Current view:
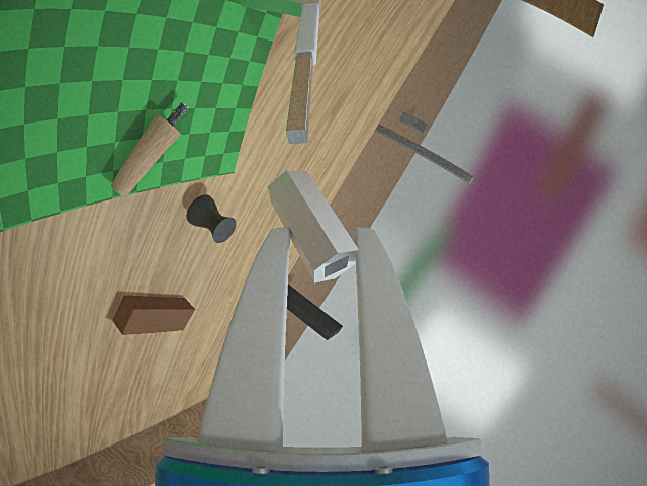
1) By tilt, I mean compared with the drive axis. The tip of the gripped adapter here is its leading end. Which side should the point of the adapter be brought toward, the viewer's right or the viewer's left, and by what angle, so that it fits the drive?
The viewer's right, 28°
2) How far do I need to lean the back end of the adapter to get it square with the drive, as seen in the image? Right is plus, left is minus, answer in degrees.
-28°
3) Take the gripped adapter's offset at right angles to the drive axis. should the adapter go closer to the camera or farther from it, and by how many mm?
closer to the camera, 3 mm
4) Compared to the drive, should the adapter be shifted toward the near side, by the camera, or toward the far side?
Toward the near side, 3 mm.
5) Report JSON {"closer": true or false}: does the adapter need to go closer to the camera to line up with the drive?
{"closer": true}
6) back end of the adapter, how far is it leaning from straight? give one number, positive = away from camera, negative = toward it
-9°
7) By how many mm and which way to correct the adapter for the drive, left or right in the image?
2 mm right
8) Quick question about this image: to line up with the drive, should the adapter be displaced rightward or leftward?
It should be displaced rightward.
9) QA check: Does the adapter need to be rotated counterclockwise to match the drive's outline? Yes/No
Yes
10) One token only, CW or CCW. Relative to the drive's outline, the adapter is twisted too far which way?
CW
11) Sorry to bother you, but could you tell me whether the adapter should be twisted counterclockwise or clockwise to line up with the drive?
Counterclockwise
